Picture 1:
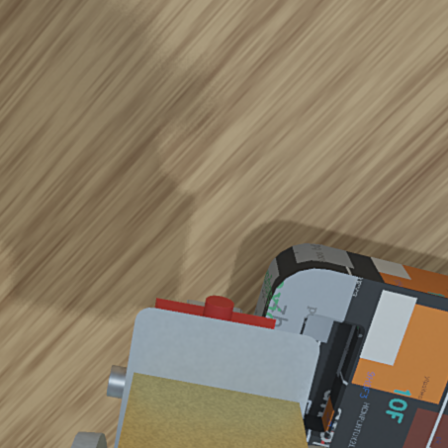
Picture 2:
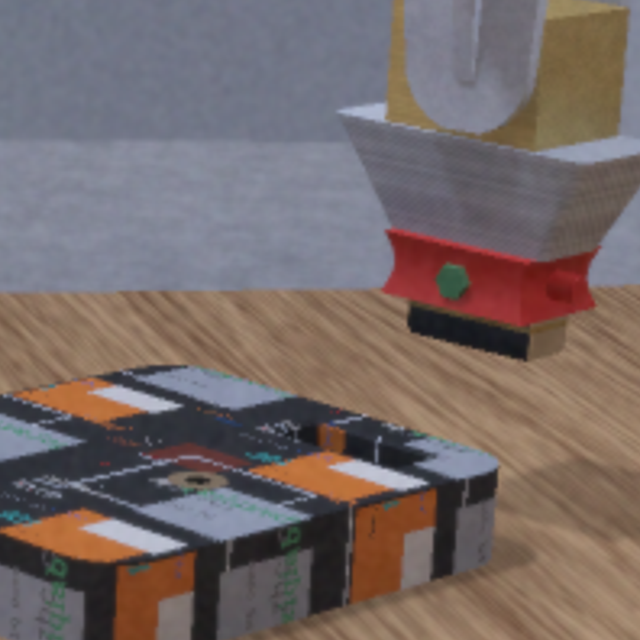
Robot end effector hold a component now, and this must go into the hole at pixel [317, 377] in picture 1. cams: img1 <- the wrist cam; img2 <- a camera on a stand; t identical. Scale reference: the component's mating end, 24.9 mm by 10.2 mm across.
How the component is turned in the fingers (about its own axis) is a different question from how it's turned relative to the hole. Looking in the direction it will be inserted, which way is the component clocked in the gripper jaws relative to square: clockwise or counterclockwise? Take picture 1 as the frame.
Clockwise

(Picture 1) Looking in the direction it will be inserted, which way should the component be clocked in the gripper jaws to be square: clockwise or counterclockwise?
Counterclockwise

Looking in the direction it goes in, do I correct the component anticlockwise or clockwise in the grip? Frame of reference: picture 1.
anticlockwise

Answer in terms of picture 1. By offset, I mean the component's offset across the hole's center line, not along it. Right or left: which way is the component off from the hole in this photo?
It's off to the left.

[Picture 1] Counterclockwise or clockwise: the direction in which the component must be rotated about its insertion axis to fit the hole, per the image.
clockwise

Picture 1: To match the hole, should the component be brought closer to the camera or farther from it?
Farther
